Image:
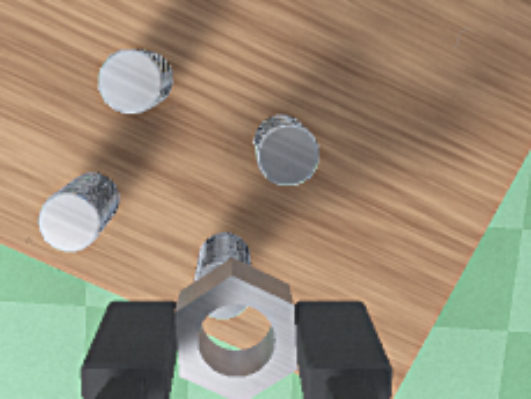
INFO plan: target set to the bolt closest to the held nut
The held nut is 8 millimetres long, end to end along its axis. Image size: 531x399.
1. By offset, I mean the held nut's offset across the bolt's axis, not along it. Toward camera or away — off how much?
1 mm away from the camera.
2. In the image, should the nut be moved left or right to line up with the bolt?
Left
